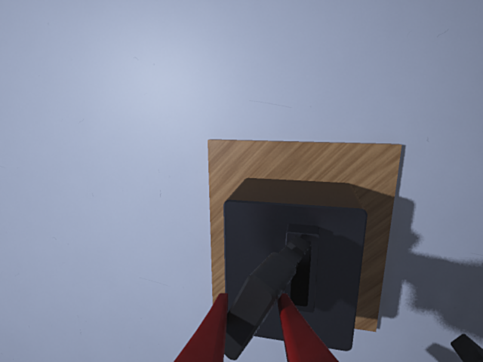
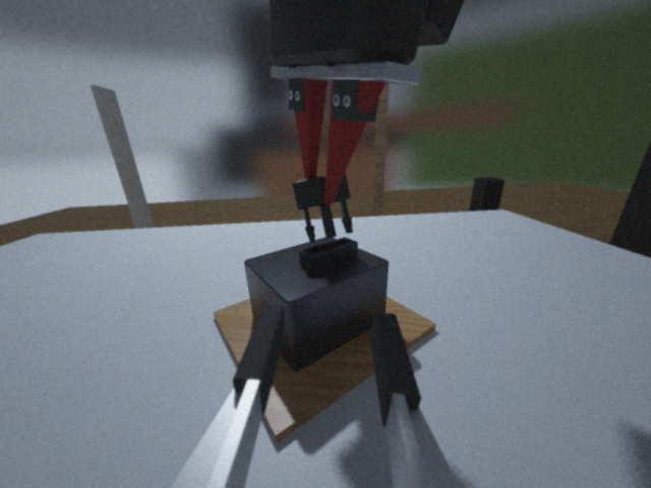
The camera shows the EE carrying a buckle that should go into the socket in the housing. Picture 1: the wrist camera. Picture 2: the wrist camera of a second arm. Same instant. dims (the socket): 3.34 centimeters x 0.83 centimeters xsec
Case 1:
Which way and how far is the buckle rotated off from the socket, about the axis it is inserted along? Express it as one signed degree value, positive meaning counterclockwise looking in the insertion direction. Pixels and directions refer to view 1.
-25°
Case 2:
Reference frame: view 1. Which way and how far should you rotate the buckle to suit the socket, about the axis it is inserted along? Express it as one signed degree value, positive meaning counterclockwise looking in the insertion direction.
+25°
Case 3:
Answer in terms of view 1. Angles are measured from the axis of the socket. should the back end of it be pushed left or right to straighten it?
right
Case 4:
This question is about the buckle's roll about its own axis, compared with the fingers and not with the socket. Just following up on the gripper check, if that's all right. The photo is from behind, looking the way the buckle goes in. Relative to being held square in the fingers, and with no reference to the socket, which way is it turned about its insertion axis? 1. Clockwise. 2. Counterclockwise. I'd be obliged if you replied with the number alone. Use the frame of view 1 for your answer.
1
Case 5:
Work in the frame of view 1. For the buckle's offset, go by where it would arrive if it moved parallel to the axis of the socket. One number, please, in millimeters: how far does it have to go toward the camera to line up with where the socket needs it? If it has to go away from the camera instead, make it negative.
-5.7 mm
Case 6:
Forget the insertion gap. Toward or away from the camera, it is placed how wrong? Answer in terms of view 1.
Too much toward the camera
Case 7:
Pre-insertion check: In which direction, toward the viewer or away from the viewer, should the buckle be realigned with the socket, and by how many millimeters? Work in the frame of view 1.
Away from the viewer, 5.7 mm
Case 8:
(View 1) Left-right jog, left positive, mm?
-5.7 mm
